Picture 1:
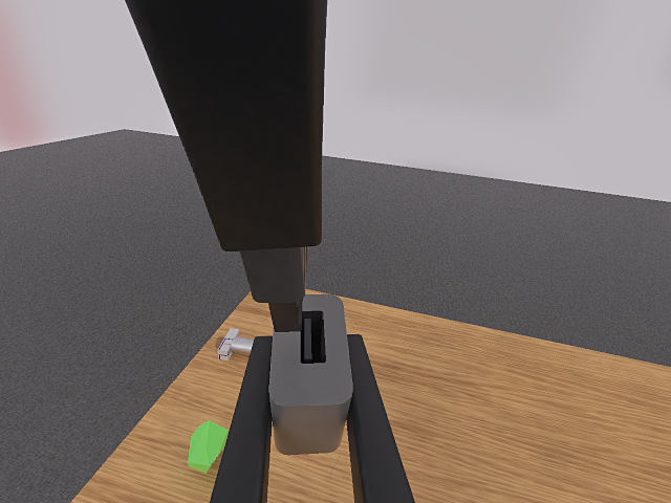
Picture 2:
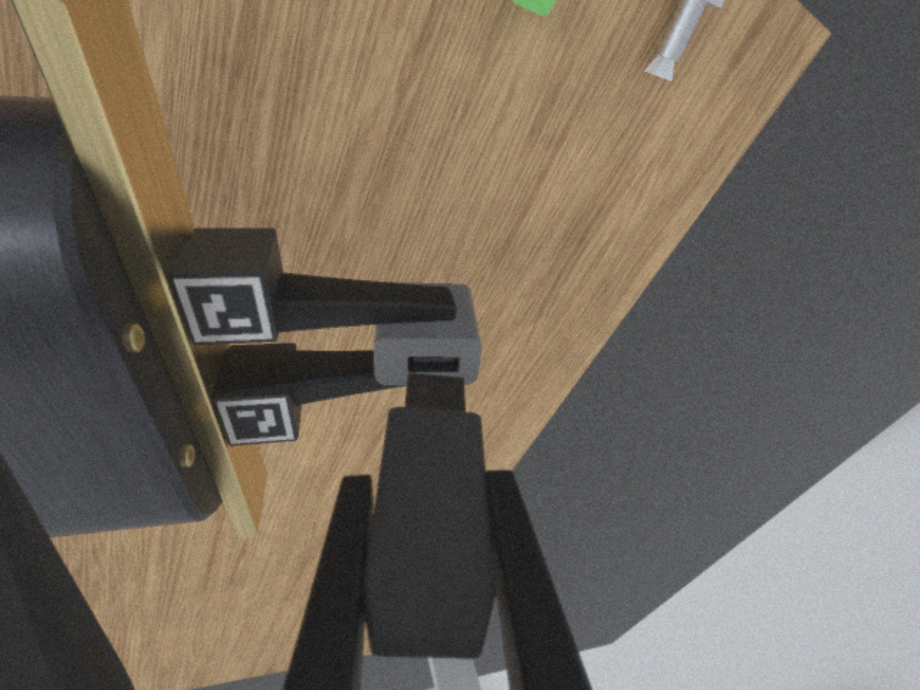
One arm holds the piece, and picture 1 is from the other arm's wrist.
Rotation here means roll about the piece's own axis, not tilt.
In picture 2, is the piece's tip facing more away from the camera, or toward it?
Away
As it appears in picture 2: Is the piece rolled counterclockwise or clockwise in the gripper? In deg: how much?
Clockwise, 4 degrees
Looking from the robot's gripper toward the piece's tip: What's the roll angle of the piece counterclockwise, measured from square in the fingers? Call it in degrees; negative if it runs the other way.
-4
